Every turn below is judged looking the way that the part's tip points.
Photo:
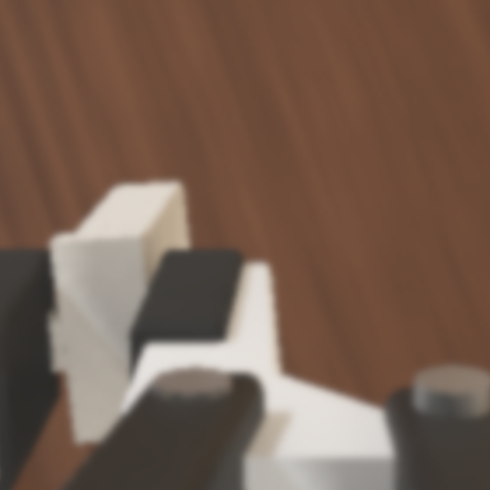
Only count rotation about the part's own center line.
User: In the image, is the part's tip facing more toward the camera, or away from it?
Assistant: away
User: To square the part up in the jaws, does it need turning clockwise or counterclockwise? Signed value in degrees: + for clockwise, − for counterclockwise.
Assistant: +5
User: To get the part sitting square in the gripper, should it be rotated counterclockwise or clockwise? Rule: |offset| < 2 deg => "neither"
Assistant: clockwise
